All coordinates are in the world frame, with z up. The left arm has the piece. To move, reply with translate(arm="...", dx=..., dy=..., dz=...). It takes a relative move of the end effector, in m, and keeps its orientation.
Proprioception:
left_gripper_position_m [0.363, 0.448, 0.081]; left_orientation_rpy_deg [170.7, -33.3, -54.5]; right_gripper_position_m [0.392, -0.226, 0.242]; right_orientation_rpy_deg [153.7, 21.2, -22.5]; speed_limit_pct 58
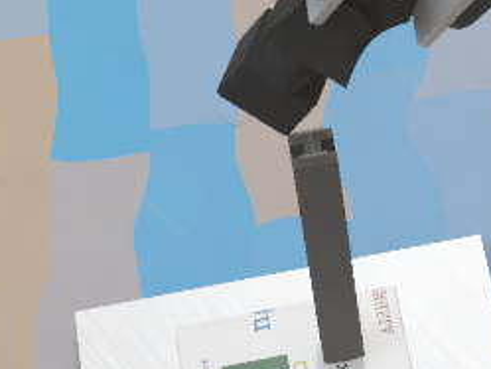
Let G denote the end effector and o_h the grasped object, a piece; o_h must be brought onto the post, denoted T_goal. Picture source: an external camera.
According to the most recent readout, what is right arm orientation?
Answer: [153.7, 21.2, -22.5]
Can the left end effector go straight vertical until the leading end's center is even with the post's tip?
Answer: translate(arm="left", dx=0.000, dy=0.000, dz=-0.016)
